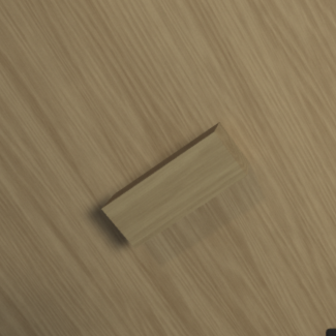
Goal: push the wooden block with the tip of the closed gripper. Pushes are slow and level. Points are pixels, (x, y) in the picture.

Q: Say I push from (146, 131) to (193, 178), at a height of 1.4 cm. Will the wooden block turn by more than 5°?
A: Yes
